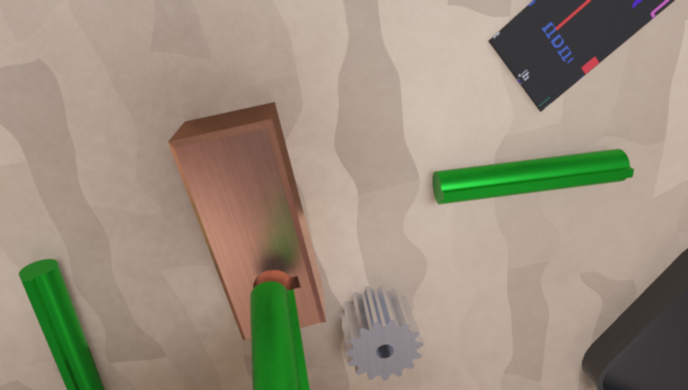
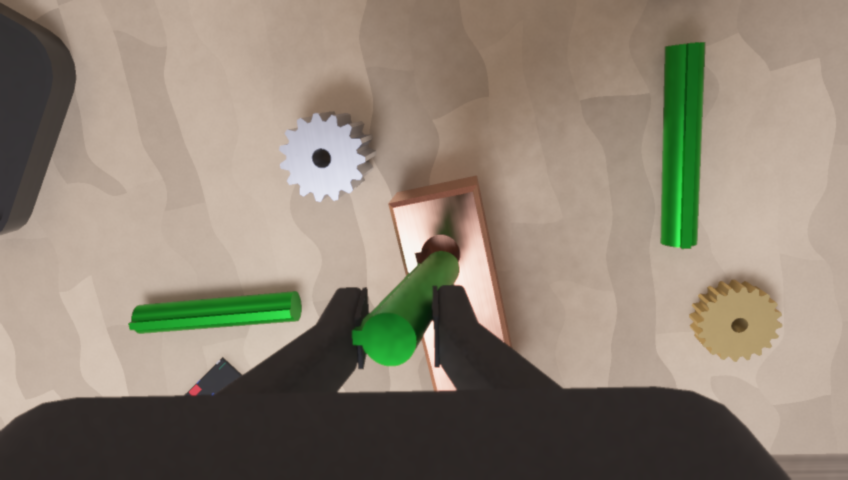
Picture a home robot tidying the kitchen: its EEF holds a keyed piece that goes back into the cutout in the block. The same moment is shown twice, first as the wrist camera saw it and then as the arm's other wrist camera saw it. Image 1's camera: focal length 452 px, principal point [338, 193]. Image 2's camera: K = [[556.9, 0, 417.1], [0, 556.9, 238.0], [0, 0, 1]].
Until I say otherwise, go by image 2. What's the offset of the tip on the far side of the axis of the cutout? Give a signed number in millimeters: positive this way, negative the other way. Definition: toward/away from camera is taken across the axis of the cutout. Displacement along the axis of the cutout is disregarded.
2.3
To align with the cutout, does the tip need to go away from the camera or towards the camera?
Towards
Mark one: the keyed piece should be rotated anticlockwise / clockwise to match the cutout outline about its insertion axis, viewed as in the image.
anticlockwise
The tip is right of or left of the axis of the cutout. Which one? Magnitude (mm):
Right, 1.6 mm
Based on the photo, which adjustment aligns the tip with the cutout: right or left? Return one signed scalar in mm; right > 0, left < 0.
-1.6
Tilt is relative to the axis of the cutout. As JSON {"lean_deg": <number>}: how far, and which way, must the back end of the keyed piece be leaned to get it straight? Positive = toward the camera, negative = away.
{"lean_deg": -3}
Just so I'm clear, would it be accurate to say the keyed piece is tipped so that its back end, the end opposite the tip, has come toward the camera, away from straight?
Yes
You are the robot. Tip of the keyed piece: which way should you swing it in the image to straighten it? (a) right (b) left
b
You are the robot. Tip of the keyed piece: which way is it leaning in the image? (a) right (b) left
a
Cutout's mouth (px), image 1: [273, 287]
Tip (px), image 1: [269, 296]
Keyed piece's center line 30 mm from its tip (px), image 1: [275, 372]
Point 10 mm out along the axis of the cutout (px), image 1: [272, 305]
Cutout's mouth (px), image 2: [440, 254]
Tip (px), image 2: [441, 269]
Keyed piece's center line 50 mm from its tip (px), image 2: [407, 314]
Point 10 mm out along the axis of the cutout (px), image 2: [438, 262]
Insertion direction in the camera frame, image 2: [0.11, -0.25, 0.96]
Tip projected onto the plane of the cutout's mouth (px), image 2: [443, 261]
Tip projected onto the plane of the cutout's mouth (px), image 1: [270, 281]
